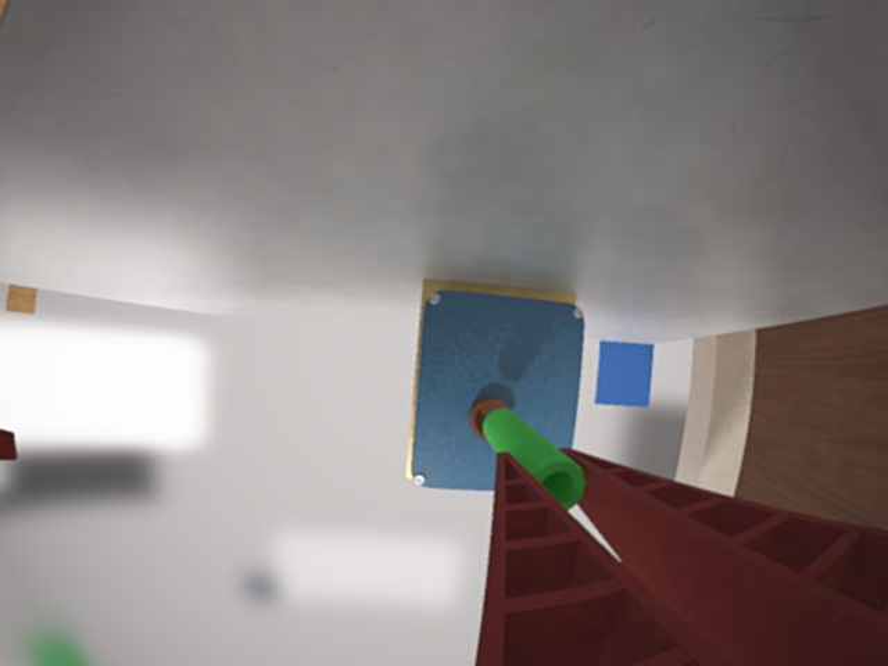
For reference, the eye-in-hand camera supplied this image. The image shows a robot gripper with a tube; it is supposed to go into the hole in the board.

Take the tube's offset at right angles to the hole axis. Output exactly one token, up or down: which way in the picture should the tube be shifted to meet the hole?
down
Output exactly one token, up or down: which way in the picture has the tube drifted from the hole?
up
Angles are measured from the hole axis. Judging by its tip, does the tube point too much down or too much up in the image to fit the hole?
up
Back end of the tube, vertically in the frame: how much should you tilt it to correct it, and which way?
2°, up
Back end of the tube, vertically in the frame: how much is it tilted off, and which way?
2°, down
